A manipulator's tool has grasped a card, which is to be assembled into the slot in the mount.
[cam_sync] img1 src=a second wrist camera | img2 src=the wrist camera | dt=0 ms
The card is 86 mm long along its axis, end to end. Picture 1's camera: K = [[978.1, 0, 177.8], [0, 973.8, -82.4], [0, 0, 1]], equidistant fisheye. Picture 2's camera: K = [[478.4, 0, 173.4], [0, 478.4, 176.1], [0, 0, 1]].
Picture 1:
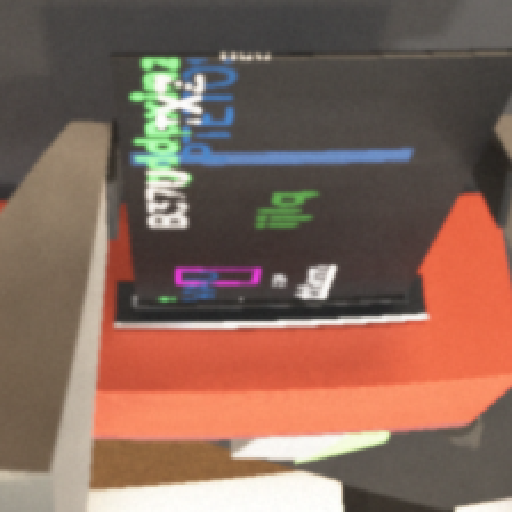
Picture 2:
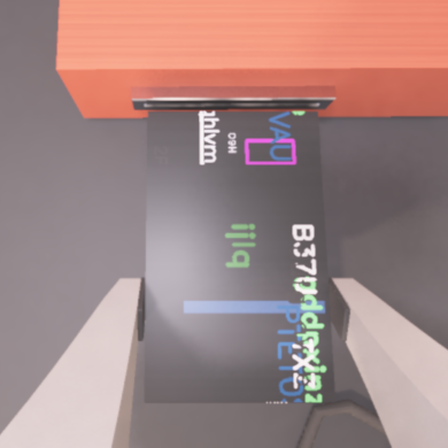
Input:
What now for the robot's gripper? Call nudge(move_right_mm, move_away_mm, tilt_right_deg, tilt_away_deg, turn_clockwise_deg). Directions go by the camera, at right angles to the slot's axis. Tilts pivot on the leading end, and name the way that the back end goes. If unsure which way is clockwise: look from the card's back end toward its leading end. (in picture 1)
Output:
nudge(0.2, 0.0, 0, -1, 0)
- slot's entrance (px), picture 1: (272, 301)
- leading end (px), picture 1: (272, 297)
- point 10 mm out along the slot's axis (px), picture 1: (276, 284)
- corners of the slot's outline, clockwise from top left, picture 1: (140, 299), (400, 292), (401, 298), (140, 305)
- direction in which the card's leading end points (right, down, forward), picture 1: [0.00, 0.68, 0.73]
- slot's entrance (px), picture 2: (231, 105)
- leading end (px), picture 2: (232, 111)
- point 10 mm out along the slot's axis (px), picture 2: (232, 135)
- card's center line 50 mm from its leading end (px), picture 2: (236, 272)
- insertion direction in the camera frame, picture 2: [0.00, -0.98, 0.20]
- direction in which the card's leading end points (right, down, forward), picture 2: [0.00, -0.98, 0.19]
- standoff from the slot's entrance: 2 mm
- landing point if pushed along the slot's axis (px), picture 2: (232, 105)
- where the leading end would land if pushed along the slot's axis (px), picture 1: (271, 301)
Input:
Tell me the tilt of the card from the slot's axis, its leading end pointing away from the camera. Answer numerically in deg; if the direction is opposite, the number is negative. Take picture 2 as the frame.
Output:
0
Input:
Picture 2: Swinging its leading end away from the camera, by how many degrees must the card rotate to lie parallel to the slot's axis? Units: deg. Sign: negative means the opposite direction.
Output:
0
